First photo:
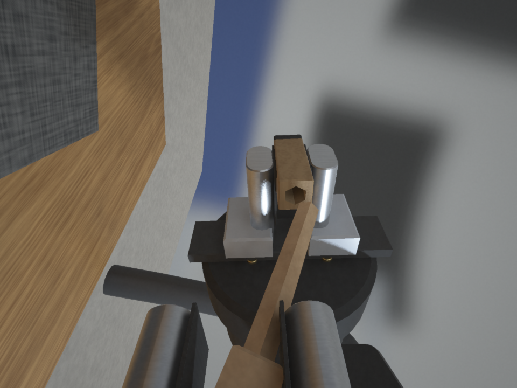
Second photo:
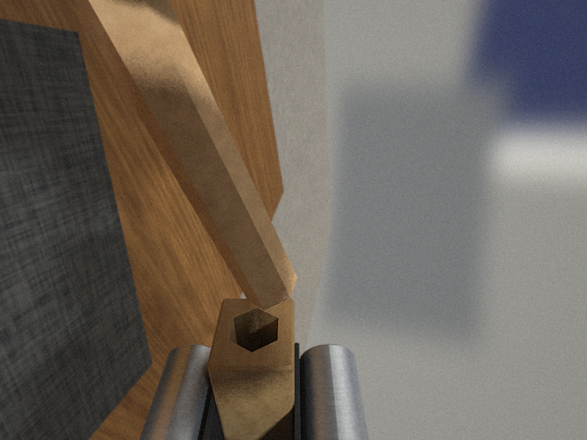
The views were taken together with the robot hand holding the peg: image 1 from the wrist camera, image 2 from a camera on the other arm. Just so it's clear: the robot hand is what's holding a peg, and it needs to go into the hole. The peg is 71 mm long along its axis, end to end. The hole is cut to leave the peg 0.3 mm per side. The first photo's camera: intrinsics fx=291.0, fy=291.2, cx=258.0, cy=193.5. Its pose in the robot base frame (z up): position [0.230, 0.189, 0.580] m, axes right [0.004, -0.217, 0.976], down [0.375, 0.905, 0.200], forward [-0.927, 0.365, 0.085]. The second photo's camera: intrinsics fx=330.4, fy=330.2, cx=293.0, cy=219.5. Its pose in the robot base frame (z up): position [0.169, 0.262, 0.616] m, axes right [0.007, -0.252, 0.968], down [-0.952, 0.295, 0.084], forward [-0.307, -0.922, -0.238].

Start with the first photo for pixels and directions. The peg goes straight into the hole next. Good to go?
No. Tilt the peg's tail end 19 degrees to the right and 6 degrees away from the viewer, pivoting on its leading end. Roll it 14 degrees anticlockwise, as seen from its tail end. Shift the peg 2.9 mm to the left. Then guide it straight in.
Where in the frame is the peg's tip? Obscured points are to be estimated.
[307, 210]
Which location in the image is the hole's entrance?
[295, 195]
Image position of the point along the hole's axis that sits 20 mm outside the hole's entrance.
[303, 238]
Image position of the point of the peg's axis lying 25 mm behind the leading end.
[287, 269]
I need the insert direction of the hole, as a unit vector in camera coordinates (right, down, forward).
[-0.01, -0.60, 0.80]
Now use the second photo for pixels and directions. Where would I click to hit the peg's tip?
[272, 289]
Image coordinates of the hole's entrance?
[254, 328]
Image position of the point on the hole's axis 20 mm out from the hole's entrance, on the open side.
[243, 214]
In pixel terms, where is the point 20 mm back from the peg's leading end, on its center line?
[202, 156]
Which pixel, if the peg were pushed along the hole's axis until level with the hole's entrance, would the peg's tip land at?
[274, 328]
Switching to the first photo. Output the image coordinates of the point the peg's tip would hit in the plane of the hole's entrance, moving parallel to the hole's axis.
[304, 195]
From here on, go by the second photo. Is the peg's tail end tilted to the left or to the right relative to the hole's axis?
Left
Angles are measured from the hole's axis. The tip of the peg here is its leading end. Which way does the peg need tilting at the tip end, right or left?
Left
